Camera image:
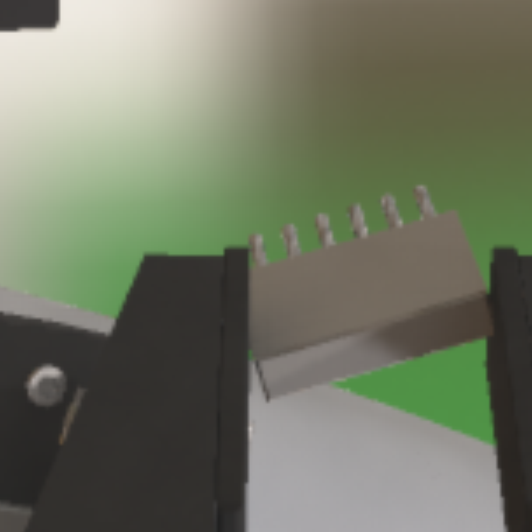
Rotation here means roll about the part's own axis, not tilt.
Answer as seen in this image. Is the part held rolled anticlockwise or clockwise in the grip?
Anticlockwise

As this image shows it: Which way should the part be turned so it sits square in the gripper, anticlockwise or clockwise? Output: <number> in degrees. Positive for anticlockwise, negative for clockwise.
-15
